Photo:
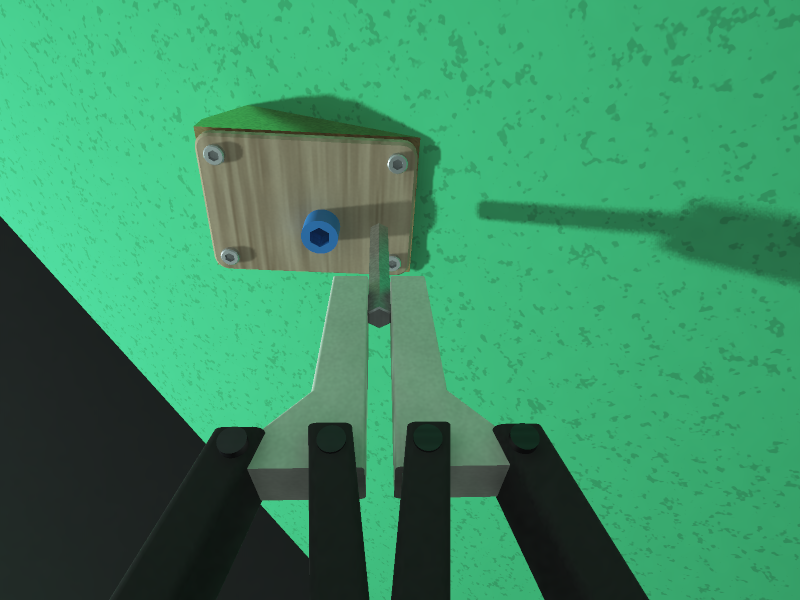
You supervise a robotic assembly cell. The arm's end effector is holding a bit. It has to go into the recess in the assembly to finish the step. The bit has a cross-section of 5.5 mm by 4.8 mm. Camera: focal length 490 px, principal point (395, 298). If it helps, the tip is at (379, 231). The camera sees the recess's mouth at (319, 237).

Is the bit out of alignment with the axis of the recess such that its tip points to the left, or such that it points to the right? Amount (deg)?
Left, 1°

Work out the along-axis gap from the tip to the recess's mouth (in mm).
5 mm

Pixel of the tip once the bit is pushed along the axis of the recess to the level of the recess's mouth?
(379, 223)

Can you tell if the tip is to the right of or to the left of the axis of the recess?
Right

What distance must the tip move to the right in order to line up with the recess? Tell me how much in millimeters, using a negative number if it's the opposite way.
-16

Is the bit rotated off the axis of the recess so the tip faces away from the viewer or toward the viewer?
Away

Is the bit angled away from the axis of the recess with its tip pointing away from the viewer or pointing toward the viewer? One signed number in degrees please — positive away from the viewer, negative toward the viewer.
2

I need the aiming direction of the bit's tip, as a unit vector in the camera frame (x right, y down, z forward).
[-0.03, -0.54, 0.84]

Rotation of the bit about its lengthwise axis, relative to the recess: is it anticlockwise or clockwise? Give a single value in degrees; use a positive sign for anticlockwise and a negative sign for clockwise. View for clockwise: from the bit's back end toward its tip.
2

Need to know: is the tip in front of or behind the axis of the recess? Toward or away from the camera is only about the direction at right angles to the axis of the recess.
In front

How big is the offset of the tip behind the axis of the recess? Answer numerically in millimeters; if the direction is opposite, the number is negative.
-8
